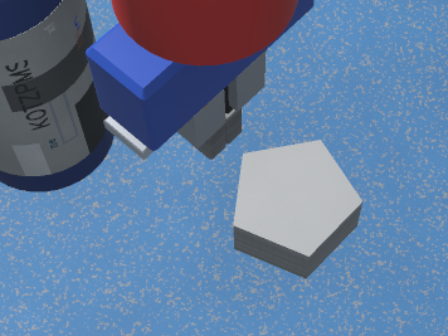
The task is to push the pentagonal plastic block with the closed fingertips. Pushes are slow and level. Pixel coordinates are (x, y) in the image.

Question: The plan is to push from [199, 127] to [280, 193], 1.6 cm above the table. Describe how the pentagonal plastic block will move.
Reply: It slides along with almost no turn.
